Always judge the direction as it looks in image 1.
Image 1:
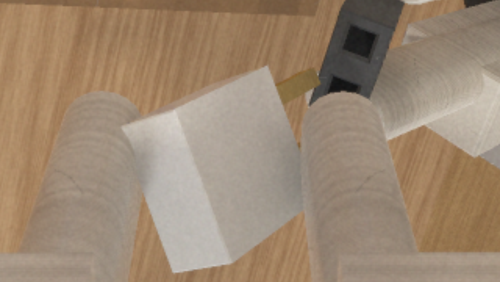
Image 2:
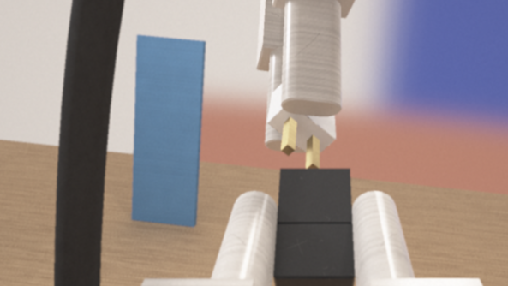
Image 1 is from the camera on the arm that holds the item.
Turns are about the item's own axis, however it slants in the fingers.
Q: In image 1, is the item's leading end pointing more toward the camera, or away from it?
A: Away

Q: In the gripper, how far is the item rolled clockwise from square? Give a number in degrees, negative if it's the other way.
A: -26

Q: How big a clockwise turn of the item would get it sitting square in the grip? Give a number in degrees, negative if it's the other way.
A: 26
